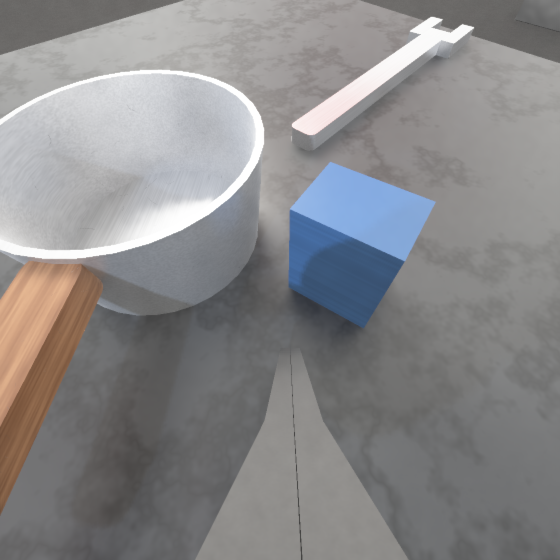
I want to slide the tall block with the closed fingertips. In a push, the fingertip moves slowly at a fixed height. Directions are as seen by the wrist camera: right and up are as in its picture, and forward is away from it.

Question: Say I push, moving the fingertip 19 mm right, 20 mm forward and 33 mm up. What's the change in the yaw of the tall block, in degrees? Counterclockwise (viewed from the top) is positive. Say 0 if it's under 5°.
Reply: -7

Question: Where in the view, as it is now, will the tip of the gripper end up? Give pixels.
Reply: (323, 287)

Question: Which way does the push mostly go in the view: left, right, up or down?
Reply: up

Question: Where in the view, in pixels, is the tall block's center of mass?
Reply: (348, 252)

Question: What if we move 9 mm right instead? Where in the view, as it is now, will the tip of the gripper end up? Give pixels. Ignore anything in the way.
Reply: (309, 357)

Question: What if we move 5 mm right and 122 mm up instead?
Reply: (300, 101)
